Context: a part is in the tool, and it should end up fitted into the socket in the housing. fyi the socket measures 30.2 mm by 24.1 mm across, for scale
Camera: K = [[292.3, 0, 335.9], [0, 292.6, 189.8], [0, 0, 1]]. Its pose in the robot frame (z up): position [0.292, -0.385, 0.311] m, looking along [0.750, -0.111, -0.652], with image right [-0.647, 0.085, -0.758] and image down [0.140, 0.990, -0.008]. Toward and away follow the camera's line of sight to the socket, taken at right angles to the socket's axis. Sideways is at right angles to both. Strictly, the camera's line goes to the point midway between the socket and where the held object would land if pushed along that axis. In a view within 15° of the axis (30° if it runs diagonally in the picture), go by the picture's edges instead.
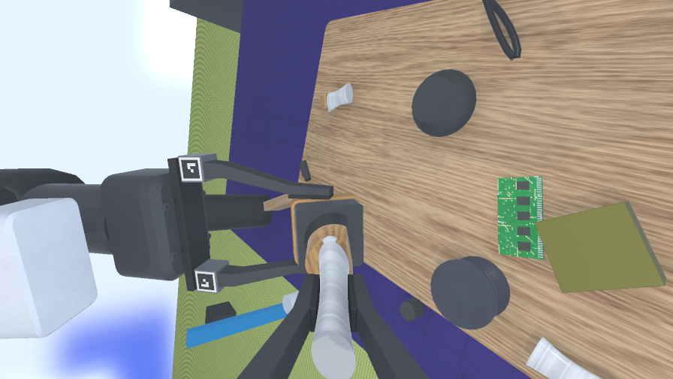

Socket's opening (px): (331, 238)
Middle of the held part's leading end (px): (334, 244)
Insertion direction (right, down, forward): [-0.22, -0.21, 0.95]
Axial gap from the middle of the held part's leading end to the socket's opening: 15.8 mm
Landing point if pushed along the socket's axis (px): (328, 234)
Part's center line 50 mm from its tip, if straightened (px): (363, 297)
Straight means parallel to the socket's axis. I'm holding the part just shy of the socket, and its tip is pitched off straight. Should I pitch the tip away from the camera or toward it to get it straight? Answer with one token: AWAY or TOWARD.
AWAY
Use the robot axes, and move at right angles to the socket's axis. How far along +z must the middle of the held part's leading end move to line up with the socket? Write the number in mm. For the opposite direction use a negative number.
-2.0
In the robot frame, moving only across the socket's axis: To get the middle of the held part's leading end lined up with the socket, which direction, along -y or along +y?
+y
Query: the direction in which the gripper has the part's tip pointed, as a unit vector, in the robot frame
[0.58, -0.59, -0.56]
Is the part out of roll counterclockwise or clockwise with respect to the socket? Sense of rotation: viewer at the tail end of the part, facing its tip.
Counterclockwise
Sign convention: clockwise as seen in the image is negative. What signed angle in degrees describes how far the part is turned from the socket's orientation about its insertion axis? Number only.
9
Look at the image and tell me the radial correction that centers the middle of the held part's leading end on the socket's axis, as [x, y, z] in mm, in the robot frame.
[0.1, 2.9, -2.0]
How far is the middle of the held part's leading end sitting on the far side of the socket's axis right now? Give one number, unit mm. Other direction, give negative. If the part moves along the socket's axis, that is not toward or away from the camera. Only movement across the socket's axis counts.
-3.5
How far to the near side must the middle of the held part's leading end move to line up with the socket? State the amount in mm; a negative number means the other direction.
-3.5
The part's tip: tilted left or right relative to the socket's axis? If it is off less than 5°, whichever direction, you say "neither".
Right
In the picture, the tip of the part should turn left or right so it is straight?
left
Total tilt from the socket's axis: 21°
